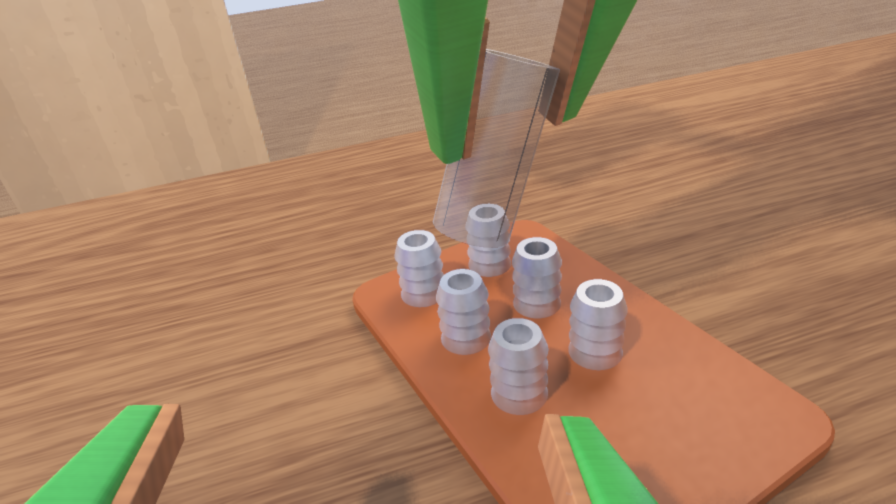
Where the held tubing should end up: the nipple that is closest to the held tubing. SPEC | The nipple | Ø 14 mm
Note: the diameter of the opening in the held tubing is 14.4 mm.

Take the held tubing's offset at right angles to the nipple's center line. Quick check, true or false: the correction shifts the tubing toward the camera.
True

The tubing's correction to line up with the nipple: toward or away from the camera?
Toward

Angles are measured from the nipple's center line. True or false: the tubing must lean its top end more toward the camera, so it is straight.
True

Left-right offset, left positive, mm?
-4 mm

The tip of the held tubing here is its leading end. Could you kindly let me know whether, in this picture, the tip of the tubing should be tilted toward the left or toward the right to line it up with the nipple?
The tip should be tilted toward the right.

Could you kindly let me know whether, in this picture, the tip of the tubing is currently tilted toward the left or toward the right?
The tip is tilted toward the left.

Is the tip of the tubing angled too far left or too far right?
Too far left
